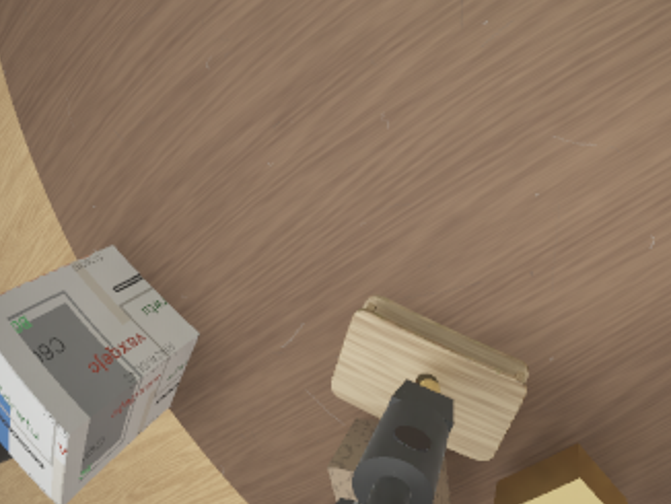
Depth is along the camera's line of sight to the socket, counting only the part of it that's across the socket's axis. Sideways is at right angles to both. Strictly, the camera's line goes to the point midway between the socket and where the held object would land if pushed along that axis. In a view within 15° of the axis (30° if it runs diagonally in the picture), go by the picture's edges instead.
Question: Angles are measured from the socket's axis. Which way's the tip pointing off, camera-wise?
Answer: Away from the camera.

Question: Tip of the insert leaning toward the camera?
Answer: No

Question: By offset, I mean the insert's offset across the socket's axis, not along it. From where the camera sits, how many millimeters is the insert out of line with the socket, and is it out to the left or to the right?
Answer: 2 mm, to the right
